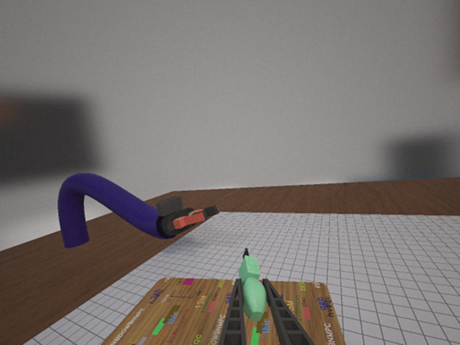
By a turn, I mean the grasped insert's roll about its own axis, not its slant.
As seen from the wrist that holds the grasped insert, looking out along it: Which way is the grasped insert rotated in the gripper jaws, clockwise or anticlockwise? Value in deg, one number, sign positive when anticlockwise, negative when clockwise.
-17.5
